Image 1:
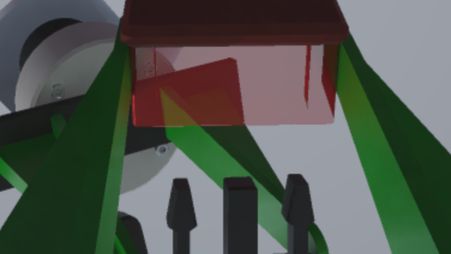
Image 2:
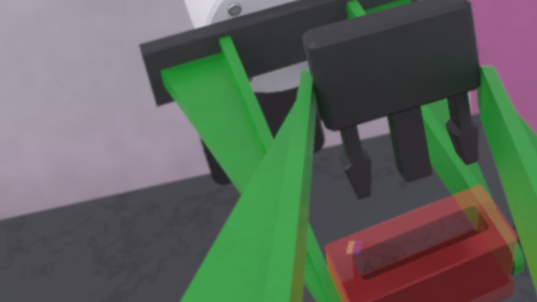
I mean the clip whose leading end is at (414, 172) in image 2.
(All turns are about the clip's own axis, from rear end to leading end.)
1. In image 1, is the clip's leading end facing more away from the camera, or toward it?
Toward
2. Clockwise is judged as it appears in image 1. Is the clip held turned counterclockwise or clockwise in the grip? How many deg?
Clockwise, 14°
